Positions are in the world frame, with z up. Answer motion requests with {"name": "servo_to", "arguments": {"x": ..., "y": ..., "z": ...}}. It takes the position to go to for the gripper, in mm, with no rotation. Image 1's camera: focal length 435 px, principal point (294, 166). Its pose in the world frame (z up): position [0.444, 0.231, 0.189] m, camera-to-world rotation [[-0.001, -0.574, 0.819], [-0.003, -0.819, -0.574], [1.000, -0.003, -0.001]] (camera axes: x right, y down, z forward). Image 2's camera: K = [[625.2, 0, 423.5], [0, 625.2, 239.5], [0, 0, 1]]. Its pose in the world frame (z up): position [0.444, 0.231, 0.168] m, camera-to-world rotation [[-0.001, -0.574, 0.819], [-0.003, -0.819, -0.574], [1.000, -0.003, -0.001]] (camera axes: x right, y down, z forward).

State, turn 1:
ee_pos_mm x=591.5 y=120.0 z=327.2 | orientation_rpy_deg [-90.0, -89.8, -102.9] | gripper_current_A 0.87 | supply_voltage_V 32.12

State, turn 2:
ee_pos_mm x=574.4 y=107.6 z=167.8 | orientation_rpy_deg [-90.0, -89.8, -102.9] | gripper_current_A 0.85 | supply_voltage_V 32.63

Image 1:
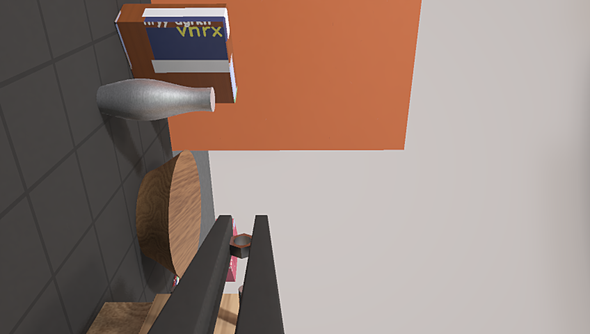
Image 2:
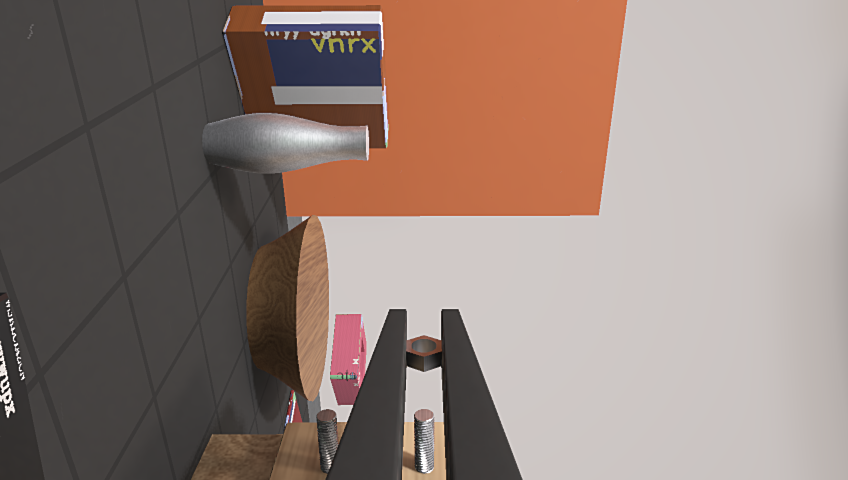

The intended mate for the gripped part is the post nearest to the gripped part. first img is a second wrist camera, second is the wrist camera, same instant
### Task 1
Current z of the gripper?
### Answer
167.8
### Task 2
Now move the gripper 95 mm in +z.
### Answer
{"name": "servo_to", "arguments": {"x": 574.4, "y": 107.6, "z": 262.8}}
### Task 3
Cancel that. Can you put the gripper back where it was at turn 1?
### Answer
{"name": "servo_to", "arguments": {"x": 591.5, "y": 120.0, "z": 327.2}}
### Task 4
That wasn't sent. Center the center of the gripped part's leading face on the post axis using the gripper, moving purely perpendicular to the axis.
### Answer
{"name": "servo_to", "arguments": {"x": 574.8, "y": 107.5, "z": 167.8}}
